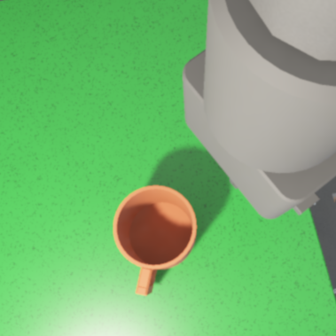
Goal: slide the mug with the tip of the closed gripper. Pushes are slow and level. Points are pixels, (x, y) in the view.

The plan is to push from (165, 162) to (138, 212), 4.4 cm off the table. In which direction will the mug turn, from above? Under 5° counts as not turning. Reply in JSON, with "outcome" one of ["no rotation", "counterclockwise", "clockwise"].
{"outcome": "counterclockwise"}

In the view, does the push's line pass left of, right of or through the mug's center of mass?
Left of it

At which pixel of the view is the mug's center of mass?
(157, 236)

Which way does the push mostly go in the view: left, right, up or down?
down
